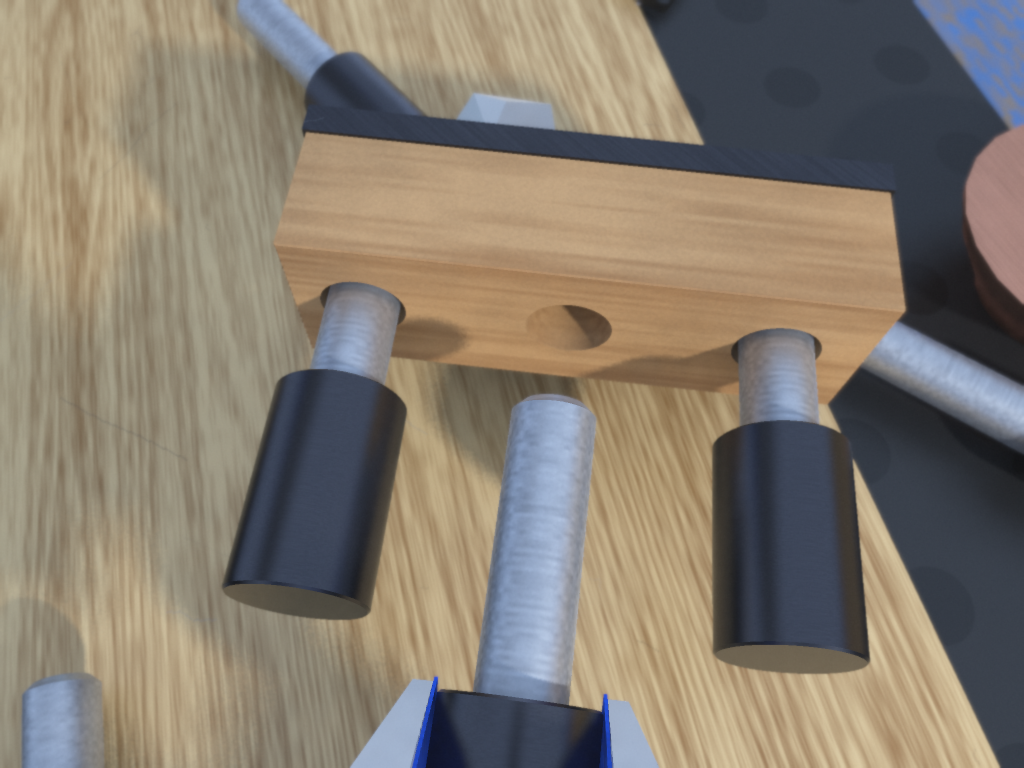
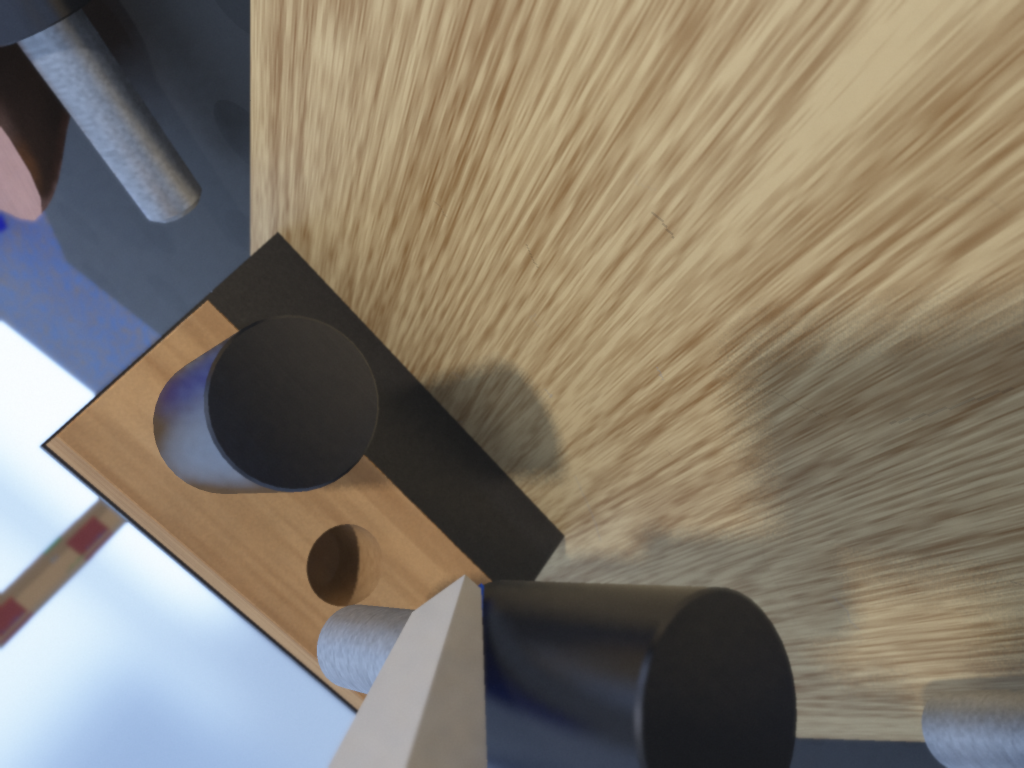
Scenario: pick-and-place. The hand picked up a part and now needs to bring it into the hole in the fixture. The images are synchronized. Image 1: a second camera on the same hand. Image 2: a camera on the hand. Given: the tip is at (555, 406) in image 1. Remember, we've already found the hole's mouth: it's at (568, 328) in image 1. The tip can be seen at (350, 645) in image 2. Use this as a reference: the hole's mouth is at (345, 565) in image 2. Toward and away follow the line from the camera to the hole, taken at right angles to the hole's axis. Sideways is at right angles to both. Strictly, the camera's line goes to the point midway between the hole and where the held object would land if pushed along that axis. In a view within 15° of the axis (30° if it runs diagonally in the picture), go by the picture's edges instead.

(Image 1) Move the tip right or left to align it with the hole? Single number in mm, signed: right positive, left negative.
1

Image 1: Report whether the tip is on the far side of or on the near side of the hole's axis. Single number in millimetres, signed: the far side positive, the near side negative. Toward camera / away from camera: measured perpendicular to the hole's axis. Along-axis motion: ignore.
-17

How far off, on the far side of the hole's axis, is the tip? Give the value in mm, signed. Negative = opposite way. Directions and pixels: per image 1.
-17

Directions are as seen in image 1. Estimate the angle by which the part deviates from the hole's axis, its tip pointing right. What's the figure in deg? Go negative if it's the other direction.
1.3

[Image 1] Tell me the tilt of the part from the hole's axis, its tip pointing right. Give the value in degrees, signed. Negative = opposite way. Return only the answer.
1.3

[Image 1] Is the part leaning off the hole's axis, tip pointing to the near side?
yes

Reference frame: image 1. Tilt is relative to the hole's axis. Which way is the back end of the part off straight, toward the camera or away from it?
Away from the camera, by 5.1°.

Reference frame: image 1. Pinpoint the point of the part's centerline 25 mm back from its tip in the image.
(539, 536)

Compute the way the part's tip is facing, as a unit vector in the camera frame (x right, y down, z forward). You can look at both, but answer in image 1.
[0.13, -0.92, 0.38]

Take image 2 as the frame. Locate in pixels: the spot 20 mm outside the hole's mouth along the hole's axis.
(379, 570)

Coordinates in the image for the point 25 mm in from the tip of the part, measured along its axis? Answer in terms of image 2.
(412, 656)

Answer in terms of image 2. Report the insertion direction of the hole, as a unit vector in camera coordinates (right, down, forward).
[-0.54, 0.12, 0.83]

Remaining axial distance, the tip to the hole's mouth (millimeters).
28 mm

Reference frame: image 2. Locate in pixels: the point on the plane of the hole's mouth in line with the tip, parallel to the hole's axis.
(305, 627)

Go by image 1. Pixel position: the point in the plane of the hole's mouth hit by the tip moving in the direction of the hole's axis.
(566, 285)
